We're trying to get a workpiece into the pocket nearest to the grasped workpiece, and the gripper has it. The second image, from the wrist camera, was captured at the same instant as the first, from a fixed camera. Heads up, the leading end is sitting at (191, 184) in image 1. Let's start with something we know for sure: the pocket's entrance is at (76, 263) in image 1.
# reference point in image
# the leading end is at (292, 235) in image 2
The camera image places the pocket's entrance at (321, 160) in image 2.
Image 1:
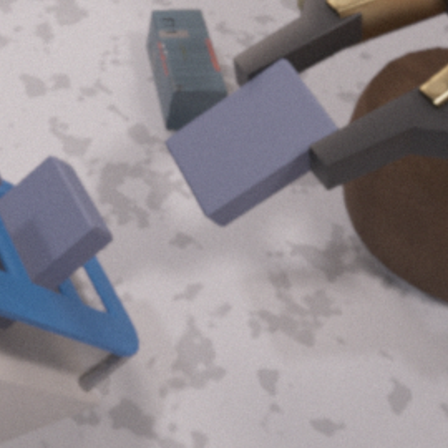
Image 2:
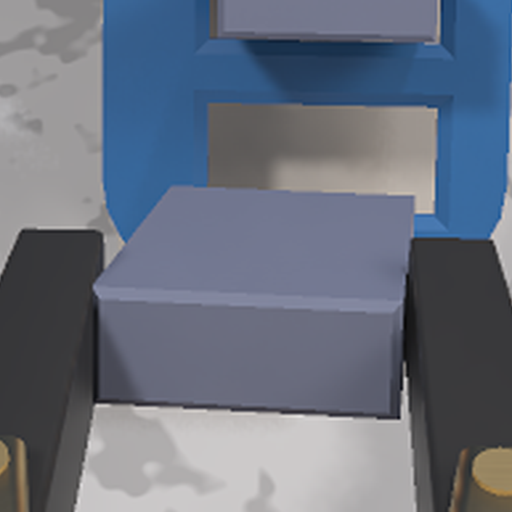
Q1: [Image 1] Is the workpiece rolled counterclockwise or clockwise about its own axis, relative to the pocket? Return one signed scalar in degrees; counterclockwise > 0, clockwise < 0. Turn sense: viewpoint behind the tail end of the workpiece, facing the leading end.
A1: 0
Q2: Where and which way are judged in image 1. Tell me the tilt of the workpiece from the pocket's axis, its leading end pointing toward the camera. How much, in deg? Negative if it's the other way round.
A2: -1
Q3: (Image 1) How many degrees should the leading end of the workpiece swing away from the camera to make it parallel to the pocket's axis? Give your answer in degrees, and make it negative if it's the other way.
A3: -1
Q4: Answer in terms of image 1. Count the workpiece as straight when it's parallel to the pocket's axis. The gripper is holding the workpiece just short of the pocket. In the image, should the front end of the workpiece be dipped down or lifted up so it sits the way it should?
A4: down
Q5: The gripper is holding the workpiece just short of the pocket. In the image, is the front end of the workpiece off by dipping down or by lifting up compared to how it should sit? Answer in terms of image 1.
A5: up
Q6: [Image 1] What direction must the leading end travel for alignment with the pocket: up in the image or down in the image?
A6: up
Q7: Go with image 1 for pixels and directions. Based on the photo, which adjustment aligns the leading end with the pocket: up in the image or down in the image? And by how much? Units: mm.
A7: up, 3.9 mm
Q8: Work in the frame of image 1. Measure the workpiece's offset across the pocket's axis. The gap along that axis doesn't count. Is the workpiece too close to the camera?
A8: Yes.
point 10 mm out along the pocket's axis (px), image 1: (100, 242)
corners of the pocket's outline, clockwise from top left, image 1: (40, 215), (68, 229), (113, 312), (85, 301)
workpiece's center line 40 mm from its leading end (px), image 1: (308, 105)
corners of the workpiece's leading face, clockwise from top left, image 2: (180, 191), (407, 201), (404, 279), (179, 269)
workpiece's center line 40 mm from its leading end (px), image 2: (247, 346)
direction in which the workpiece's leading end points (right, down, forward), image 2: [0.10, -0.16, 0.98]
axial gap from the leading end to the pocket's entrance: 42.6 mm
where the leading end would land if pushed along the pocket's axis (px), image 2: (294, 169)
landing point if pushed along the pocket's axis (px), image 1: (84, 274)
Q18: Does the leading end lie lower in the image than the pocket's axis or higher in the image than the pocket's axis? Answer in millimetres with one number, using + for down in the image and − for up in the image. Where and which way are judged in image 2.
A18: 1.3
